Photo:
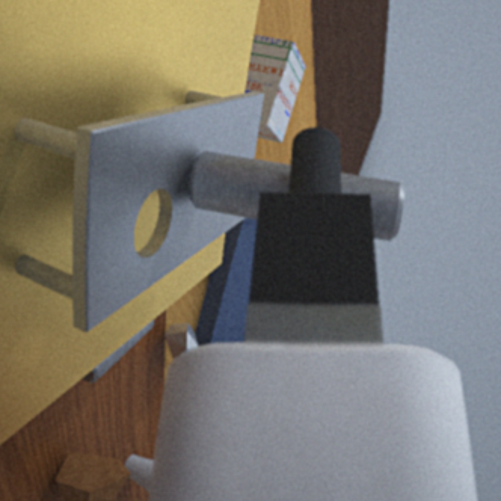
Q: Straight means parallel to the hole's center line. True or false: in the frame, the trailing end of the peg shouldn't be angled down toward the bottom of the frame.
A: False
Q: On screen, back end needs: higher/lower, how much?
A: Lower, 6°
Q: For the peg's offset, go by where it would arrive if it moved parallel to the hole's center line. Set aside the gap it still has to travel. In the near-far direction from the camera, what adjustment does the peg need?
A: Move it nearer the camera.
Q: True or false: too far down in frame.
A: False
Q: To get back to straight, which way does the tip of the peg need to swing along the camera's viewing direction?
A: Away from the camera
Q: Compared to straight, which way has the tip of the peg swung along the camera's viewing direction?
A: Toward the camera
